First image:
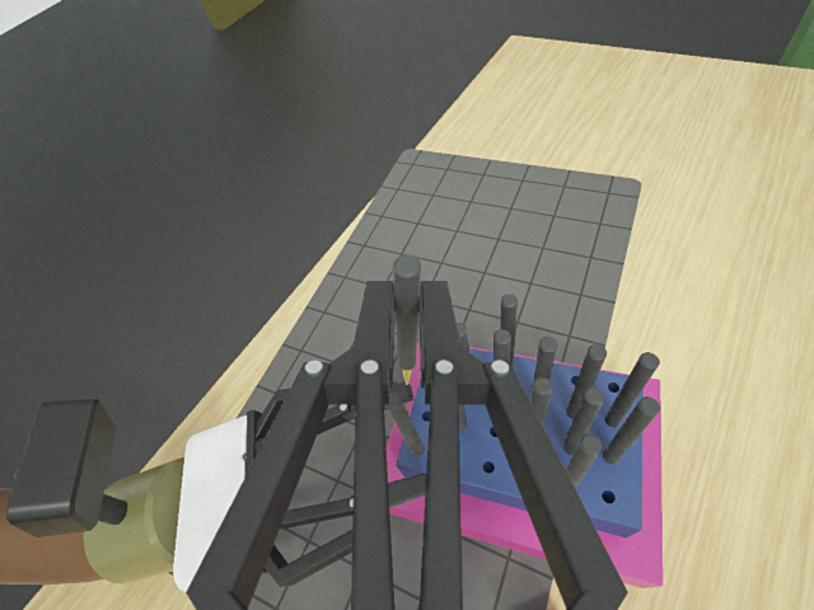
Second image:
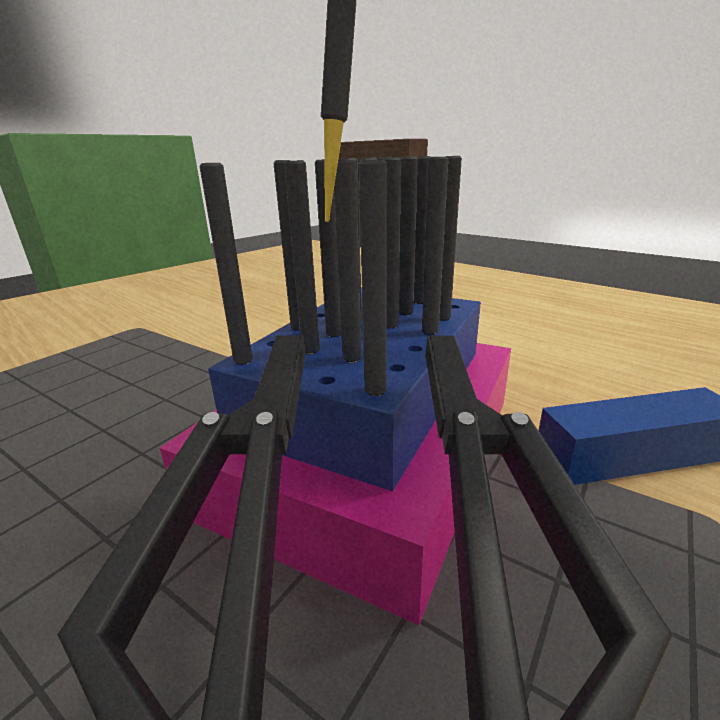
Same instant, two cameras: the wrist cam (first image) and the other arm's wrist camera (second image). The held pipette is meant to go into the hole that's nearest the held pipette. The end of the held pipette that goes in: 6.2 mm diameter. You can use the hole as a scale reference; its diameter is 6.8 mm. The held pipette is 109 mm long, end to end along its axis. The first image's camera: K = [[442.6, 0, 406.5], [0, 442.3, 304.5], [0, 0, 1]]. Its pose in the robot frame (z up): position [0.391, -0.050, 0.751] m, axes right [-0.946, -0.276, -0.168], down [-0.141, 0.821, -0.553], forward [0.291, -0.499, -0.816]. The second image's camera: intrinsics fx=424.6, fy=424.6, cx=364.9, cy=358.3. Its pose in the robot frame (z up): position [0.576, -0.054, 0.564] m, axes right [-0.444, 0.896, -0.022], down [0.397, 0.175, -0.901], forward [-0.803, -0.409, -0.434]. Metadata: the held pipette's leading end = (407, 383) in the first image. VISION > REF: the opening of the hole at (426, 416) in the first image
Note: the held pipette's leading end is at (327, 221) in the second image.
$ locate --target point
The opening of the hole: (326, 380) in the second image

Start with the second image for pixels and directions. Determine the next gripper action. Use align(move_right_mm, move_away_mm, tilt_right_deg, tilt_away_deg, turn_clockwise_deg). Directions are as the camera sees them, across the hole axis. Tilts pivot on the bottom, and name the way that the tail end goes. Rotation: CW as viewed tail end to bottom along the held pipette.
align(-3.7, 3.5, -8, -8, 0)
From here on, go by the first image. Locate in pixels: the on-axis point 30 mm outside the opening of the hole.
(420, 398)
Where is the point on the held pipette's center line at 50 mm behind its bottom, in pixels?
(407, 344)
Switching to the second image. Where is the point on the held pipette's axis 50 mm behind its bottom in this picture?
(339, 44)
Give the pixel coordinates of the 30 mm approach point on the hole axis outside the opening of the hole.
(321, 308)
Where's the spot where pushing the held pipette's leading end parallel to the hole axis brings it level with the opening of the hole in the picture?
(336, 383)
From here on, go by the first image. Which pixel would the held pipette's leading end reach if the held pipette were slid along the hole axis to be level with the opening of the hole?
(423, 423)
